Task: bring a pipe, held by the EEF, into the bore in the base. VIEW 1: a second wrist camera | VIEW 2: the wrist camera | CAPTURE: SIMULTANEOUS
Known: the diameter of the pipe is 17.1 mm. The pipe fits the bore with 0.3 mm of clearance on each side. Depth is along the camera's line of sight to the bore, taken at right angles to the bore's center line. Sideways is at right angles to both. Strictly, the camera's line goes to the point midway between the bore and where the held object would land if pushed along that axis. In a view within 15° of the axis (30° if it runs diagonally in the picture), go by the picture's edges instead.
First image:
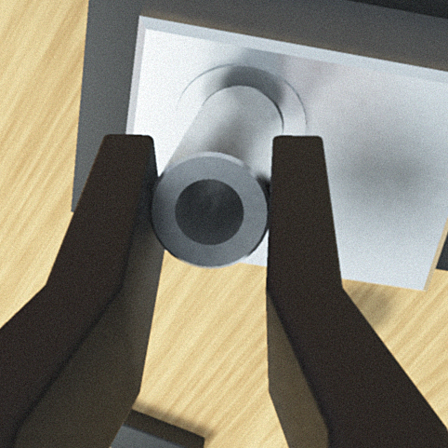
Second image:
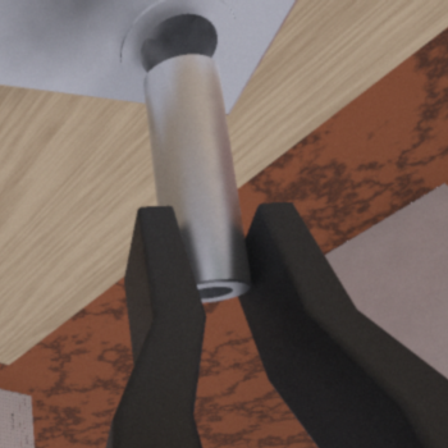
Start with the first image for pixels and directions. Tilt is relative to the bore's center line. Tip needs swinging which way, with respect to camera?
Toward the camera.

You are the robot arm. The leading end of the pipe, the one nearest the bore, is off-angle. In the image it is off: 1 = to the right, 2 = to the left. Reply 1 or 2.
1

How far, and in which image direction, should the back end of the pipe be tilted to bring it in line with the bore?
2.8° to the right

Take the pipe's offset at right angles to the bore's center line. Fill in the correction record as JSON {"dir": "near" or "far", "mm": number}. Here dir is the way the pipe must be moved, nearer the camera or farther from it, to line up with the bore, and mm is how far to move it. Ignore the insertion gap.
{"dir": "far", "mm": 2.8}
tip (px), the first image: (238, 129)
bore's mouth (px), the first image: (240, 124)
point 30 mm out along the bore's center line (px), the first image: (229, 210)
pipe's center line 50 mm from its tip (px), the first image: (210, 208)
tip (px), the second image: (180, 78)
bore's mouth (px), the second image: (178, 49)
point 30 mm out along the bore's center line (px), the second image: (205, 138)
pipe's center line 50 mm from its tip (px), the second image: (208, 285)
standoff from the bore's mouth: 6.8 mm
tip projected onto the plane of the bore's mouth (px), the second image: (175, 59)
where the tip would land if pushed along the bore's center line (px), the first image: (241, 112)

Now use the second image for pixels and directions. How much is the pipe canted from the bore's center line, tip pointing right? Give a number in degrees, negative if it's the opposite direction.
7.2

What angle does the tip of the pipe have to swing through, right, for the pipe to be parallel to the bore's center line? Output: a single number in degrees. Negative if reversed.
-7.2
